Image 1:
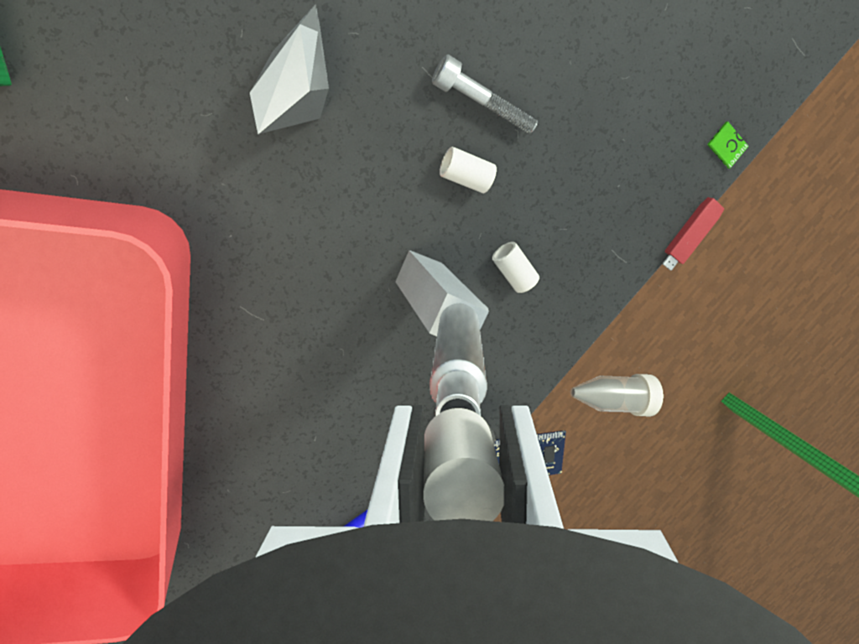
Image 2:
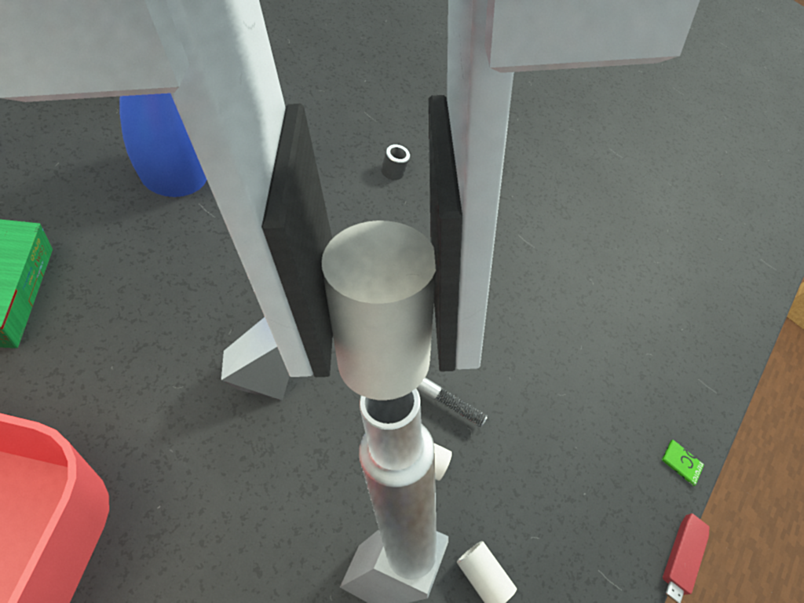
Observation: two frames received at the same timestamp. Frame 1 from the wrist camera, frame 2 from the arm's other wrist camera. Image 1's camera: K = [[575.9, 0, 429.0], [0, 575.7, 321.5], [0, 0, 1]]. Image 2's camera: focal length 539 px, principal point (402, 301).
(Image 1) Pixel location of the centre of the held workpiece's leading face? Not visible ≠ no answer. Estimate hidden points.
(457, 439)
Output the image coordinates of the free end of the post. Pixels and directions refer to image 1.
(457, 415)
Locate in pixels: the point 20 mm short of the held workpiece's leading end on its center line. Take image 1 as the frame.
(462, 482)
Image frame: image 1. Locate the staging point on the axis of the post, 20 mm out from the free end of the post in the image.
(457, 450)
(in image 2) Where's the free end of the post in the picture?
(389, 401)
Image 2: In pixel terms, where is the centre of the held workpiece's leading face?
(383, 360)
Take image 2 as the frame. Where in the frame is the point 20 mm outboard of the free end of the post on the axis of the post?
(380, 340)
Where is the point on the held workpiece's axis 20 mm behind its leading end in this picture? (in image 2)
(380, 283)
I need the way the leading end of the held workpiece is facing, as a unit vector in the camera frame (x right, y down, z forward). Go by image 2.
[0.00, 0.64, 0.77]
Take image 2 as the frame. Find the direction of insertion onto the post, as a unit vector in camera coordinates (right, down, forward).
[0.06, 0.64, 0.77]
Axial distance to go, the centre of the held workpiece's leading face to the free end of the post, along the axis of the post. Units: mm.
14.1 mm
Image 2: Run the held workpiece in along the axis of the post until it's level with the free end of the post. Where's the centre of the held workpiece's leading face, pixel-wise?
(389, 401)
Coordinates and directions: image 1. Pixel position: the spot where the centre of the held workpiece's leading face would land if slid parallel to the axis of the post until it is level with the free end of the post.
(457, 415)
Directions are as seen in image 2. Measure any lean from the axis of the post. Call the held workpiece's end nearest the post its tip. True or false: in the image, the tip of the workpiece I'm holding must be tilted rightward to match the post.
True
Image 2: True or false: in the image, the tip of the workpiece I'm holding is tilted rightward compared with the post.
False
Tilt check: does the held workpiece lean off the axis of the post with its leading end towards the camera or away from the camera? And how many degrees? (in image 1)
0 degrees
